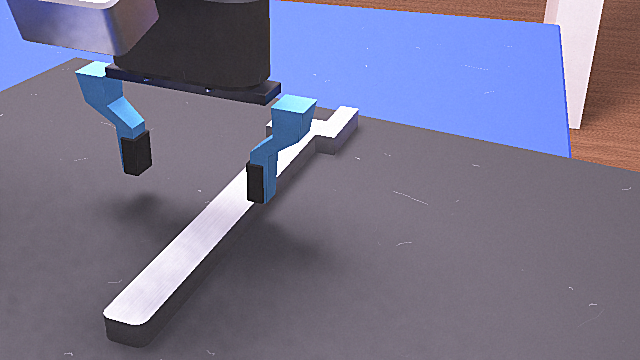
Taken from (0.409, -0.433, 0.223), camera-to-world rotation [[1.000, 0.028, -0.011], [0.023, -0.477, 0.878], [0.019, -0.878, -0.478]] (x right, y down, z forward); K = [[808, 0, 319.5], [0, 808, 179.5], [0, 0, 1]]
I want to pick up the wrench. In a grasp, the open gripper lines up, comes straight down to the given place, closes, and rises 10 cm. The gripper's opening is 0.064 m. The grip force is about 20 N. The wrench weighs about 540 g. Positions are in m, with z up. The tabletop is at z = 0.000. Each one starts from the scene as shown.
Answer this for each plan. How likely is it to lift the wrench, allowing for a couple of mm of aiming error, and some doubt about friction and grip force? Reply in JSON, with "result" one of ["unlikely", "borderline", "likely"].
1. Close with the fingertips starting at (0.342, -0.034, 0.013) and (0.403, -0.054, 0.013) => {"result": "borderline"}
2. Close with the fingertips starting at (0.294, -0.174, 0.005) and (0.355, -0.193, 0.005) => {"result": "unlikely"}
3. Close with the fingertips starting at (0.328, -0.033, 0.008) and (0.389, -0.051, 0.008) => {"result": "likely"}
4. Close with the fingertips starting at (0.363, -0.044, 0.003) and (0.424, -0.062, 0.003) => {"result": "unlikely"}
